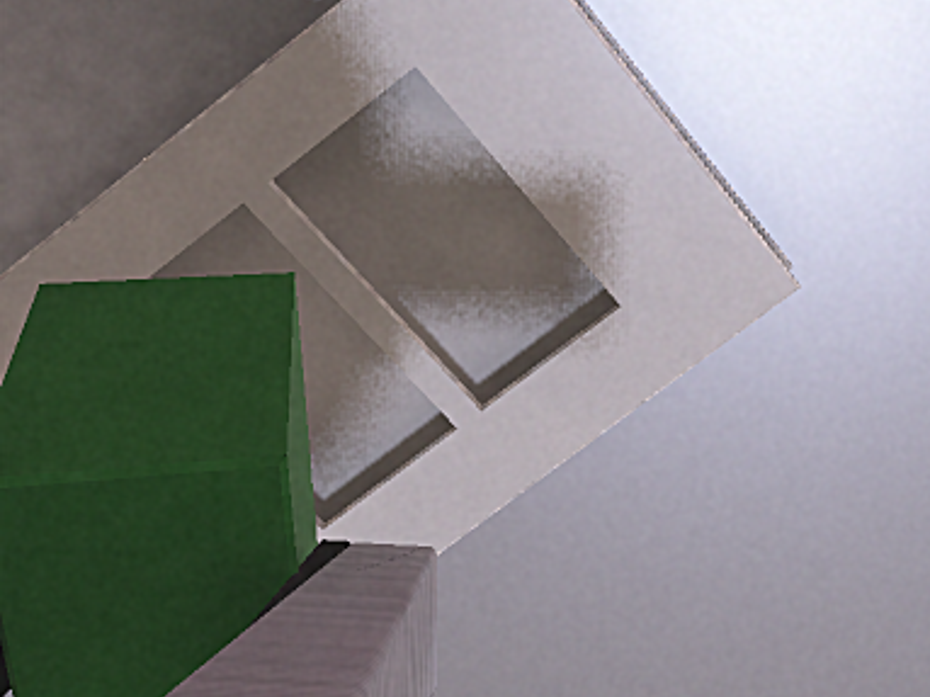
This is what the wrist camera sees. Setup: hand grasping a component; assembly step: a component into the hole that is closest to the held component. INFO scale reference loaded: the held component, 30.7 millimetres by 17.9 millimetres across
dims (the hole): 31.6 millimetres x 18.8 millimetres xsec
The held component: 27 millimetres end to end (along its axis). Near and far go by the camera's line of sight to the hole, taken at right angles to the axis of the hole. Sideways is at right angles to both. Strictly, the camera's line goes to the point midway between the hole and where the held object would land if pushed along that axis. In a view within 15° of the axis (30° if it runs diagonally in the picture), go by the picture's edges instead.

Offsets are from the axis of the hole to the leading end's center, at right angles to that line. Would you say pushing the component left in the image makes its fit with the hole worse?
Yes
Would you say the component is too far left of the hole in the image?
Yes
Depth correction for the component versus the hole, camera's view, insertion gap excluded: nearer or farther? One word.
farther
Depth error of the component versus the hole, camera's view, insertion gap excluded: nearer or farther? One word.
nearer
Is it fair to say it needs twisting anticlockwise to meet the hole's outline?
Yes
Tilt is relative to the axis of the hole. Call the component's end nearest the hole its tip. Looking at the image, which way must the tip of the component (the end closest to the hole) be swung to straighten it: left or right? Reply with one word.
right
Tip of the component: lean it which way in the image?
Right
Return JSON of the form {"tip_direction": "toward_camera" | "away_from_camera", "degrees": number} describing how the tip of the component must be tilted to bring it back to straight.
{"tip_direction": "away_from_camera", "degrees": 2}
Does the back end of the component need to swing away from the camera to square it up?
No
